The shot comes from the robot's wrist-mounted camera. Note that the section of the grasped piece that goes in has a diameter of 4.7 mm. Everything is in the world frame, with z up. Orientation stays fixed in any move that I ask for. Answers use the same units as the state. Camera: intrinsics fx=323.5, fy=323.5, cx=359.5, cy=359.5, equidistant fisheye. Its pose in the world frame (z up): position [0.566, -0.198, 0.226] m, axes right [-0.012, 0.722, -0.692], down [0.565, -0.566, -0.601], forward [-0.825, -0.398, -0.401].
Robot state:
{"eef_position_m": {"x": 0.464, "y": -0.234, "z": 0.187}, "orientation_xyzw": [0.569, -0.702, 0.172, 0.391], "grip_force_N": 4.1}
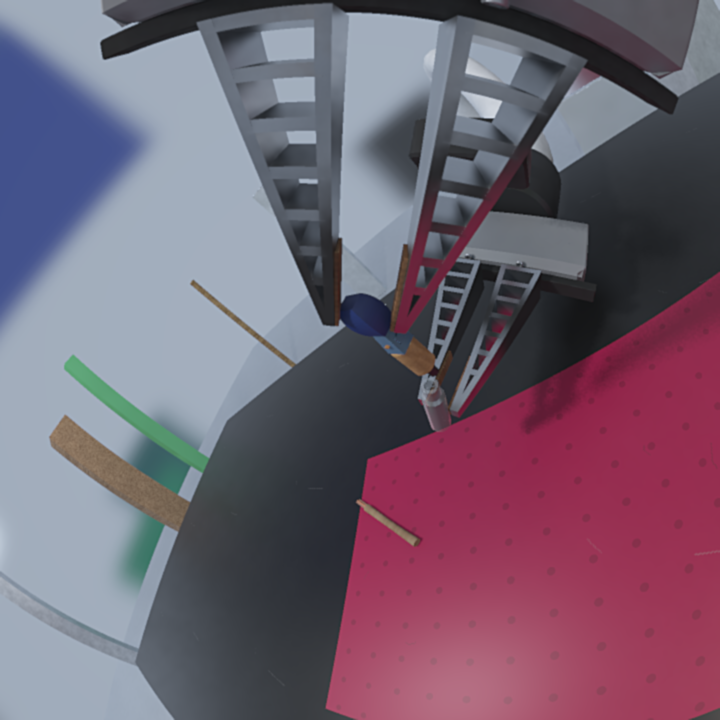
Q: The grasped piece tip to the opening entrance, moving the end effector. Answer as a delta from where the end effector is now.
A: {"x": -0.003, "y": -0.007, "z": -0.007}

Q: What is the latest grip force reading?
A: 4.1 N
